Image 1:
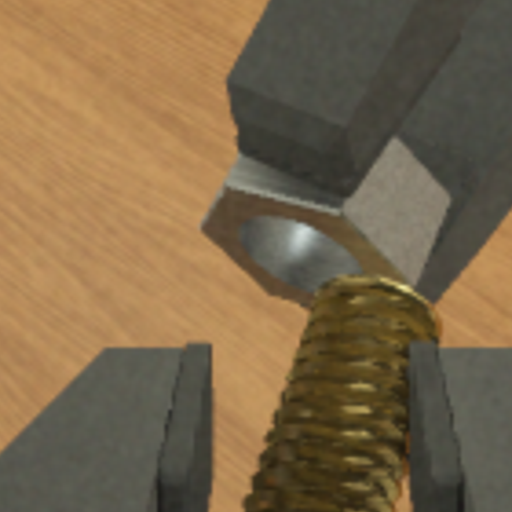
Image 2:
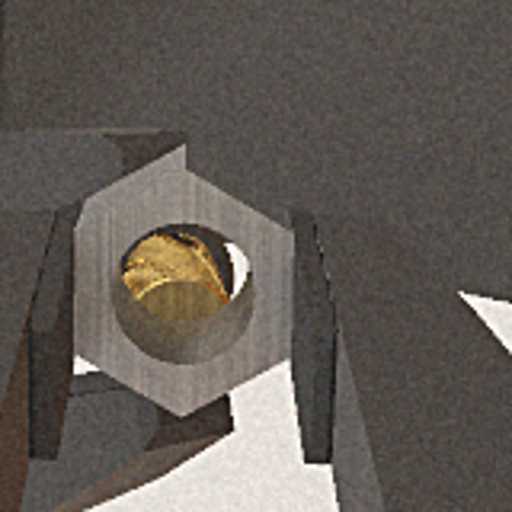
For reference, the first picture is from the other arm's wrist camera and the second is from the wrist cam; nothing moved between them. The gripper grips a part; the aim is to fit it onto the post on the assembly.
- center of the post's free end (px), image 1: [380, 310]
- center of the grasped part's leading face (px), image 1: [301, 258]
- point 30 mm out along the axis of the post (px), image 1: [454, 65]
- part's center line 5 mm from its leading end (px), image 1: [322, 214]
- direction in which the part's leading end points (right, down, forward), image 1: [-0.39, 0.73, -0.57]
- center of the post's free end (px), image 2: [179, 334]
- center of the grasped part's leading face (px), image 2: [184, 255]
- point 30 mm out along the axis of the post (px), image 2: [198, 451]
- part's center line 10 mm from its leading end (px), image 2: [183, 293]
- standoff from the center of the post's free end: 4.1 mm
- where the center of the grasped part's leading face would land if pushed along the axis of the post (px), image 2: [182, 247]
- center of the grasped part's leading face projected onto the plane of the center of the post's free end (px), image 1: [288, 295]

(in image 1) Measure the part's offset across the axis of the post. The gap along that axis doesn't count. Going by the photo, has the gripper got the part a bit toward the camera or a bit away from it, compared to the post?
A bit away from the camera, 2.8 mm.

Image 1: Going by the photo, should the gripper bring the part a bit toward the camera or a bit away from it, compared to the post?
A bit toward the camera, 2.8 mm.

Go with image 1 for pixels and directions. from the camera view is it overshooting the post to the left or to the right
to the left

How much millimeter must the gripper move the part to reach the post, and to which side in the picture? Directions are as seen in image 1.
8.2 mm to the right

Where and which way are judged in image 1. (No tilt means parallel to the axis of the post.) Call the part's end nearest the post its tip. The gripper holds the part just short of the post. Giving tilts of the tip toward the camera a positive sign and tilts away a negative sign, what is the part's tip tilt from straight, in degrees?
-5°

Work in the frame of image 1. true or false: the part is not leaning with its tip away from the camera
false

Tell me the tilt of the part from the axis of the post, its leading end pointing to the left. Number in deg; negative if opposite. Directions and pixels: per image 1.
5

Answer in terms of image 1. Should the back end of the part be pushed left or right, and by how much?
Left, 5°

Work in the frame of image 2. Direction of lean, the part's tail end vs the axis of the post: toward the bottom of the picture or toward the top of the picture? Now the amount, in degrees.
6° down

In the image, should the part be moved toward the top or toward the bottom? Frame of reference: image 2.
Bottom

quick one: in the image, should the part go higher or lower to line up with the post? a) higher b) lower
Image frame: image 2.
b
